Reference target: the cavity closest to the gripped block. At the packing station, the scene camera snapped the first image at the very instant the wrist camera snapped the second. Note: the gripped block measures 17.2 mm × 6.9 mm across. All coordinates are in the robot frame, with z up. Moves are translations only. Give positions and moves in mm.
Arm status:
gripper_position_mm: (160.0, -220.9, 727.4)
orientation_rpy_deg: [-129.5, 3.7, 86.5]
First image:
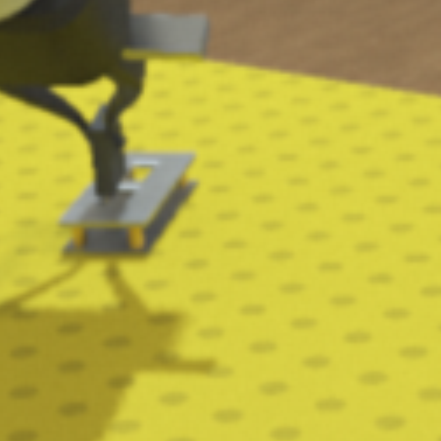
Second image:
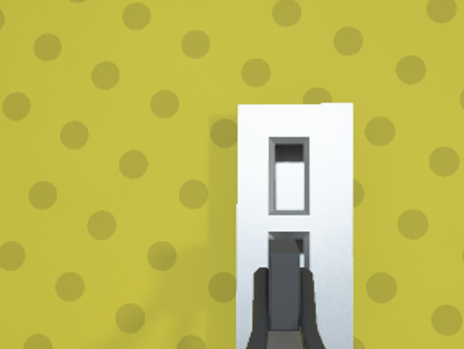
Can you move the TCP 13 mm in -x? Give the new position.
(147.0, -220.9, 727.4)
